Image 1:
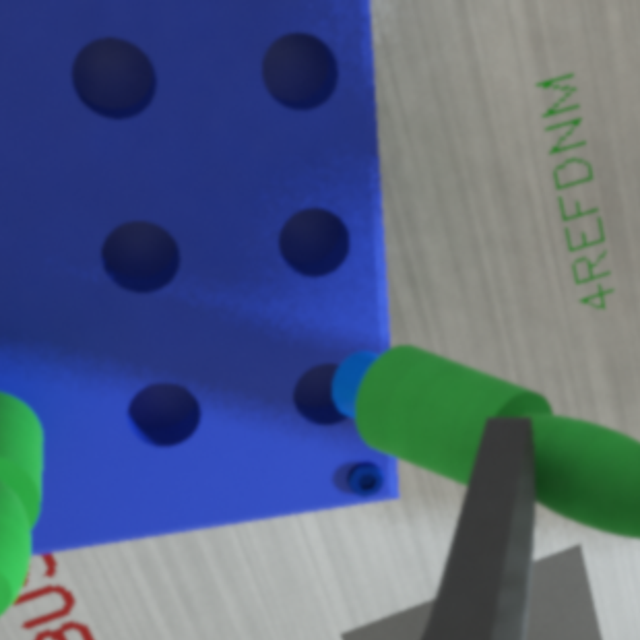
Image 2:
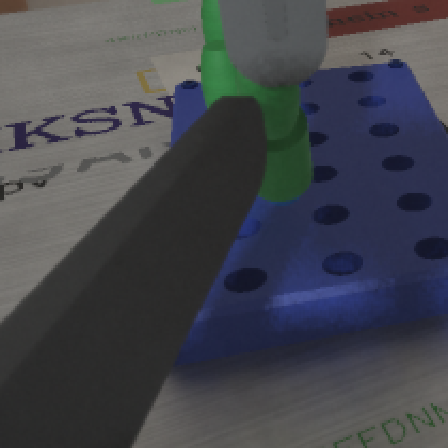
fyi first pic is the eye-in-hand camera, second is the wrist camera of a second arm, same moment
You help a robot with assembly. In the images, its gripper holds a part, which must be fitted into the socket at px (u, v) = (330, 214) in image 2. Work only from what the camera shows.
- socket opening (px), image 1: (141, 257)
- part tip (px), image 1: (356, 382)
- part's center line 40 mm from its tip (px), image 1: (603, 479)
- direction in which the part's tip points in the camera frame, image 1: [-0.79, -0.31, 0.53]
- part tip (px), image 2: (283, 190)
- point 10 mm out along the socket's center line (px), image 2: (327, 182)
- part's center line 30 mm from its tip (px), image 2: (272, 116)
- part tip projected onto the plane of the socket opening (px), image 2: (293, 272)
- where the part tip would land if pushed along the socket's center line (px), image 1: (323, 323)

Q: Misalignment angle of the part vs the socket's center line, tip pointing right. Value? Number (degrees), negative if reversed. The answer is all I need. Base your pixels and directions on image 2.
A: 0

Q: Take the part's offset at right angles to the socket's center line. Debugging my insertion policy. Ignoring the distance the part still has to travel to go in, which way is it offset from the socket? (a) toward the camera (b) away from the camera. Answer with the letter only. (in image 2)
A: a

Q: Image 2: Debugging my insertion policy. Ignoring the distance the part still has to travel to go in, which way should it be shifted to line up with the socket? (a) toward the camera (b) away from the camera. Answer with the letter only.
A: b

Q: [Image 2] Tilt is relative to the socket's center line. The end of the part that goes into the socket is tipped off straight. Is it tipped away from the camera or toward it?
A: away

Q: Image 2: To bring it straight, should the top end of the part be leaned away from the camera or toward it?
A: Lean it 30 degrees away from the camera.

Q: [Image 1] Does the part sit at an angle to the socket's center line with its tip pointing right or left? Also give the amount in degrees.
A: left, 29°

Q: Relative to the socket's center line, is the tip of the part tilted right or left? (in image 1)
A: left
